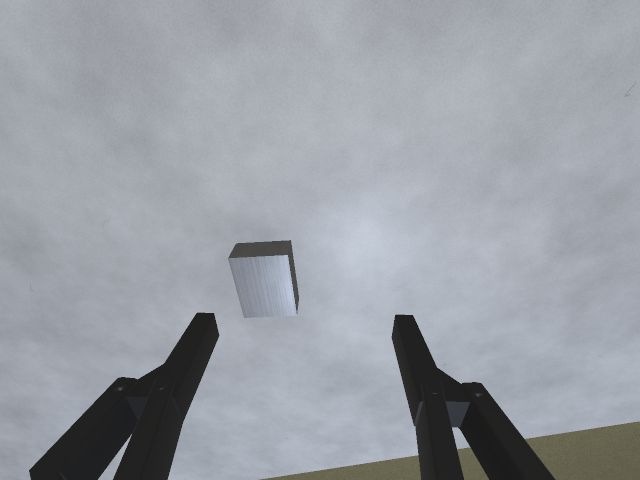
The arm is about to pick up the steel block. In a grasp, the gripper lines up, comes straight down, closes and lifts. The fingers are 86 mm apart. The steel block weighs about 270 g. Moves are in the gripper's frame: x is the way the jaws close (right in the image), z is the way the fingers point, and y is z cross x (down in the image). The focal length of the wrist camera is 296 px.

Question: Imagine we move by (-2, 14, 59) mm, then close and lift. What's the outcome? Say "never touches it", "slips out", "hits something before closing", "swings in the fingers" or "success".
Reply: hits something before closing

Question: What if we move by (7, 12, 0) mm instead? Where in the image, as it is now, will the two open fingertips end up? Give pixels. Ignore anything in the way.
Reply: (235, 342) and (405, 344)

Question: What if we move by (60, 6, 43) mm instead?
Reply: (335, 281) and (475, 282)

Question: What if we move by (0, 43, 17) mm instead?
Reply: (238, 356) and (379, 358)

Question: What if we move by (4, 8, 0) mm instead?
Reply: (227, 336) and (398, 338)
